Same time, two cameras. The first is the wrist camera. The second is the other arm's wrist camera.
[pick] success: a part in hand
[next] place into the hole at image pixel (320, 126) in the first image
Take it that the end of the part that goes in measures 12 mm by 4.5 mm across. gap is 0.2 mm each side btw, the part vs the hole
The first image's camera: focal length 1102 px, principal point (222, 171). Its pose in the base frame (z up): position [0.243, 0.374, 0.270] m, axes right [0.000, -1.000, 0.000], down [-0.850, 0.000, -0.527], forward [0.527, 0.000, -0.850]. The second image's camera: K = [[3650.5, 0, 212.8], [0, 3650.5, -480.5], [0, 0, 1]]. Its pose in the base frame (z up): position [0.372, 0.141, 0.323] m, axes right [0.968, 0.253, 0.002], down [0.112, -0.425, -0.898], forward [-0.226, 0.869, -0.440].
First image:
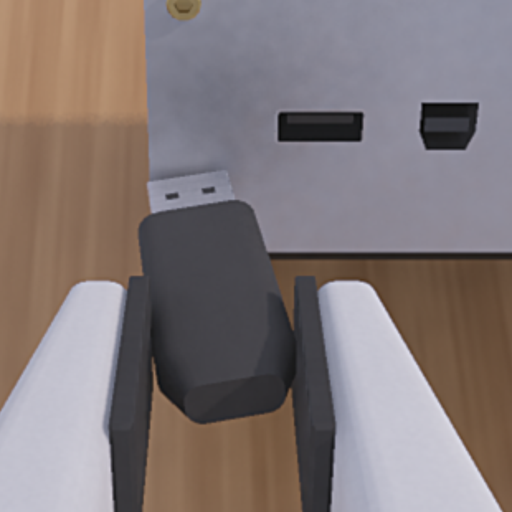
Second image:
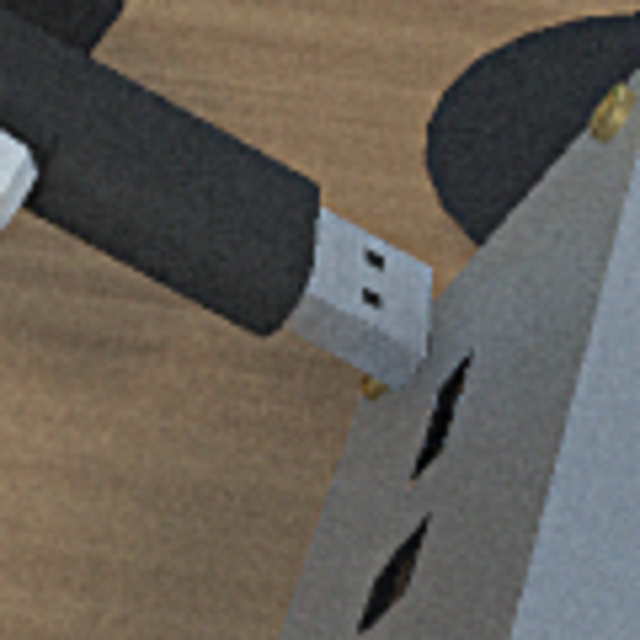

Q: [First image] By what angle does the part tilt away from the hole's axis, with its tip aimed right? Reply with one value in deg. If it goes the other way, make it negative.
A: -7
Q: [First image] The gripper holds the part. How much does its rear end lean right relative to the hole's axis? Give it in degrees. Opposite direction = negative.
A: 7
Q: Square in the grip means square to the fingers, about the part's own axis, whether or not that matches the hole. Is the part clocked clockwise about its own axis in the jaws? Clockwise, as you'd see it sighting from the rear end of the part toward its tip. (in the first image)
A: no
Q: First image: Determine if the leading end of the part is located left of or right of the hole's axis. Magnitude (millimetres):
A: left, 19.9 mm
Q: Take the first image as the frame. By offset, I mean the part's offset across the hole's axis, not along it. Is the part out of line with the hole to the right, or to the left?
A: left
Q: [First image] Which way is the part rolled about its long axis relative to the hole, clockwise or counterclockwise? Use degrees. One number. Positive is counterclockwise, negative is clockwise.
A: 6
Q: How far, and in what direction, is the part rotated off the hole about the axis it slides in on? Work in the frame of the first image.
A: 6 degrees counterclockwise
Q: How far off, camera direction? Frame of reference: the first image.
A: 8.4 mm too far from the camera.
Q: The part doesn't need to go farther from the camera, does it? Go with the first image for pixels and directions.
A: No, it doesn't.
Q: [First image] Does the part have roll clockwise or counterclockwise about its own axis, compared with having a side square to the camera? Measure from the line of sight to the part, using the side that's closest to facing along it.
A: clockwise
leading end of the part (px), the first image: (188, 188)
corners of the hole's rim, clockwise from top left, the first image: (277, 111), (364, 111), (362, 142), (277, 142)
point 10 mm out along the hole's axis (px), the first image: (326, 157)
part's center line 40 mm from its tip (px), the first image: (223, 348)
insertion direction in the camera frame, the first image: [0.00, -0.45, 0.89]
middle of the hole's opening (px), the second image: (442, 416)
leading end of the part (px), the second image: (417, 329)
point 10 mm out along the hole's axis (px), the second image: (335, 344)
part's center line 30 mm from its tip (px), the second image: (106, 158)
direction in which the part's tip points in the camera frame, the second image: [0.85, 0.50, 0.15]
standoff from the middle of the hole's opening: 0.9 mm
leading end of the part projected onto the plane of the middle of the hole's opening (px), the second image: (426, 336)
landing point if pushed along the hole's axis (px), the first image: (188, 185)
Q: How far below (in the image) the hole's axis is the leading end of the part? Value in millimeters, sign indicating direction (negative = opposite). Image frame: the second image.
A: -4.5
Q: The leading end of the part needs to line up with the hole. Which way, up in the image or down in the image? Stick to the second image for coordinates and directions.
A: down
